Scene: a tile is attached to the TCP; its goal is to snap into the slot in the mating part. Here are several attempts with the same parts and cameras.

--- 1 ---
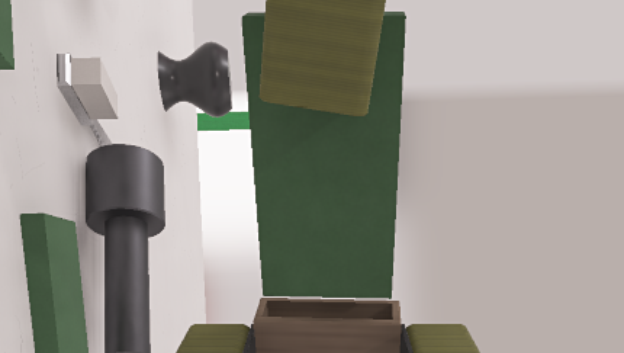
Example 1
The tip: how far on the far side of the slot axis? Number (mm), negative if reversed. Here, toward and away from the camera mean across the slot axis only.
0
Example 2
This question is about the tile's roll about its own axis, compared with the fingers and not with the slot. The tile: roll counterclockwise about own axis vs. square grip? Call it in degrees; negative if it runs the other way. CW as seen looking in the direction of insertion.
0.0
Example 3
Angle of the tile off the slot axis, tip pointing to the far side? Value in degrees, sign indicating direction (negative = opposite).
0.0
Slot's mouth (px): [328, 309]

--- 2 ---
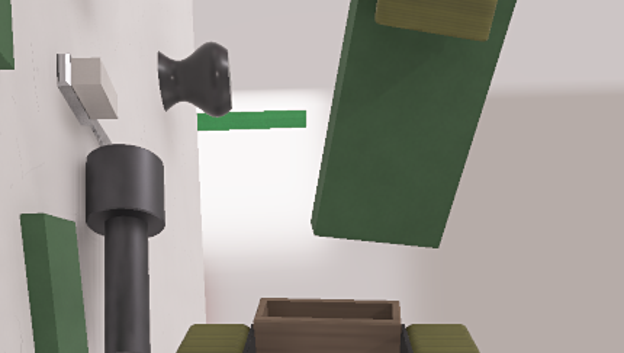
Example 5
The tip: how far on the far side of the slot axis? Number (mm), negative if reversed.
5
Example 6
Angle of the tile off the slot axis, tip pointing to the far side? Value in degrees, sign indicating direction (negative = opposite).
1.4
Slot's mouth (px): [328, 309]

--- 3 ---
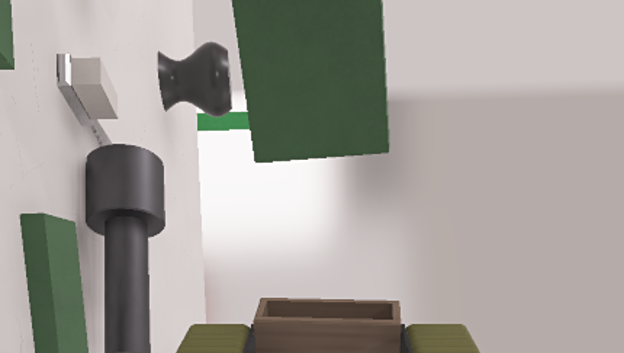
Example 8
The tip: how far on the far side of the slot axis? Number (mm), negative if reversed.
9
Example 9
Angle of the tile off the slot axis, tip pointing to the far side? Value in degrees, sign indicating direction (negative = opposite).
-8.4
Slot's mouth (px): [328, 309]

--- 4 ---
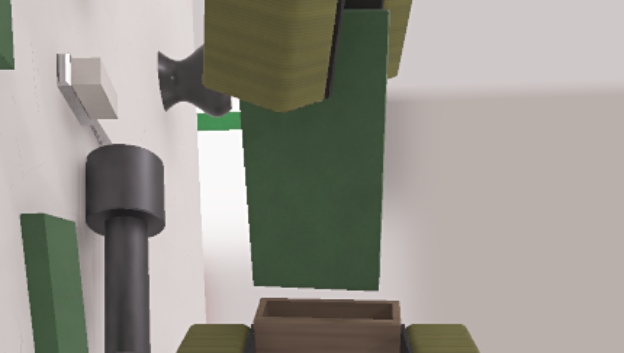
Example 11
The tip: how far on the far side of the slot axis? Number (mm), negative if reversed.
4
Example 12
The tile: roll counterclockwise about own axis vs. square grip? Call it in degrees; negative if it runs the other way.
23.9
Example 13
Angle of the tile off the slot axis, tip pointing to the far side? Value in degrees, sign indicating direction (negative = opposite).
-2.4
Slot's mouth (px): [328, 309]

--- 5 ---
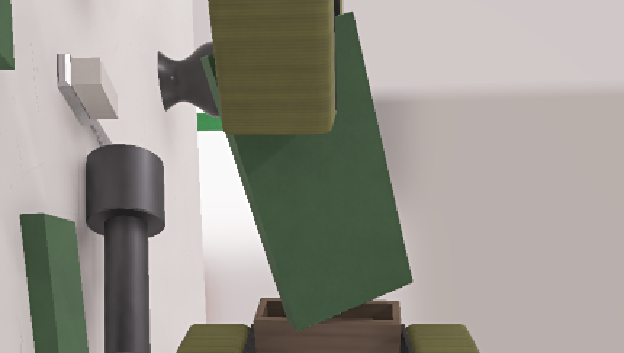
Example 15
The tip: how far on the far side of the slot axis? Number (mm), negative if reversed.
-3
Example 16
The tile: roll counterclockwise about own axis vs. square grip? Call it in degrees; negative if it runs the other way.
27.4
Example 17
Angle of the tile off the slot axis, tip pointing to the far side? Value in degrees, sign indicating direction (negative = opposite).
-5.1
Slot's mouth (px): [328, 309]

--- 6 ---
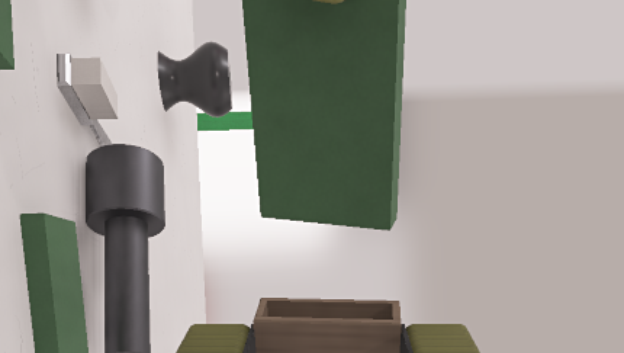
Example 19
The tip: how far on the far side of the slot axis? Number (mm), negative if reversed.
2
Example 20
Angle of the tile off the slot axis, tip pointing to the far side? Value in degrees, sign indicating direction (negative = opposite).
0.5
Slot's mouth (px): [328, 309]

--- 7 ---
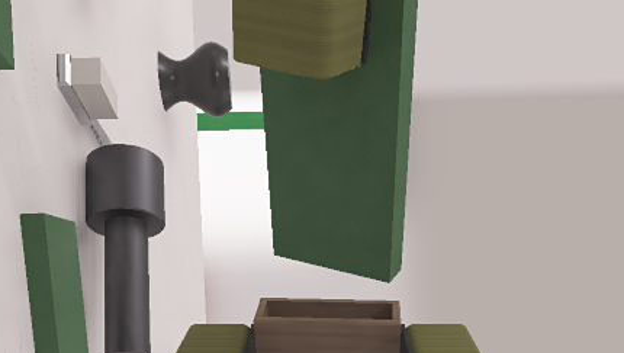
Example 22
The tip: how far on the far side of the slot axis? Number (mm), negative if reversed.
2
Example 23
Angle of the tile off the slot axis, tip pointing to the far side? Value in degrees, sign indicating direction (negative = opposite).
3.2
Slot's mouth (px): [328, 309]
